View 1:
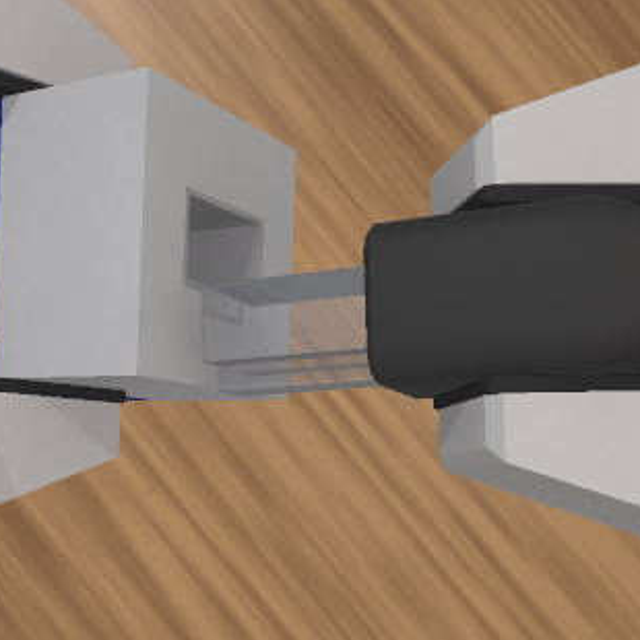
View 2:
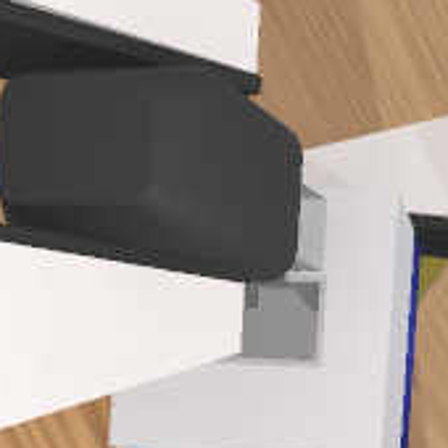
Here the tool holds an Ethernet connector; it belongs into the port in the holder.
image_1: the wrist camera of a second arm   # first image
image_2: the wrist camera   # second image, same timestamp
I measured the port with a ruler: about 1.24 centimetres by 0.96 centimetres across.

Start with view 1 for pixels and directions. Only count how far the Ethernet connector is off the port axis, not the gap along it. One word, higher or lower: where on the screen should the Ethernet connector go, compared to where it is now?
higher

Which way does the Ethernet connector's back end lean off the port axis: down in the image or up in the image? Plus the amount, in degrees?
Up, 2°

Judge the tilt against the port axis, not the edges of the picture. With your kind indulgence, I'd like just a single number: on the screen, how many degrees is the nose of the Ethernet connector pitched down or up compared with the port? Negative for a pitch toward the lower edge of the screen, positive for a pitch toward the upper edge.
-2°

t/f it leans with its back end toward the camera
false

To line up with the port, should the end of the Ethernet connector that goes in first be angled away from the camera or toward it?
away

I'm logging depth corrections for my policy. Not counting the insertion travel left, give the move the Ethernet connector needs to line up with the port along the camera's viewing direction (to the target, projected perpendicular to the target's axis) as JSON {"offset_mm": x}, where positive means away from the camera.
{"offset_mm": 2}

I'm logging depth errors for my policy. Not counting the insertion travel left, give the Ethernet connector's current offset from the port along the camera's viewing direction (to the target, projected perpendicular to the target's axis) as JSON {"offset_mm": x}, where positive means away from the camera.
{"offset_mm": -2}
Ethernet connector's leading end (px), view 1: [226, 333]
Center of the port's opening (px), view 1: [225, 250]
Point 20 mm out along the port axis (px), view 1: [435, 230]
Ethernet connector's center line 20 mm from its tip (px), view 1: [451, 311]
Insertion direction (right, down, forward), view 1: [-0.83, -0.02, 0.55]
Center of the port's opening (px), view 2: [252, 318]
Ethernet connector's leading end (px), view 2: [266, 234]
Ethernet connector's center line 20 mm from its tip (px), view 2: [180, 192]
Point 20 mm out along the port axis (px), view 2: [201, 274]
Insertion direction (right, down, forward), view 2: [0.12, 0.07, 0.99]
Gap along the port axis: 1 mm
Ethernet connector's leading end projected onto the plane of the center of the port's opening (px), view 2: [268, 237]
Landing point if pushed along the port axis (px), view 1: [216, 333]

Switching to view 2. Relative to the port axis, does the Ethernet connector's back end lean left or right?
Left

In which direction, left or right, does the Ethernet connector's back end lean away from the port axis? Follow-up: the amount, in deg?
Left, 9°
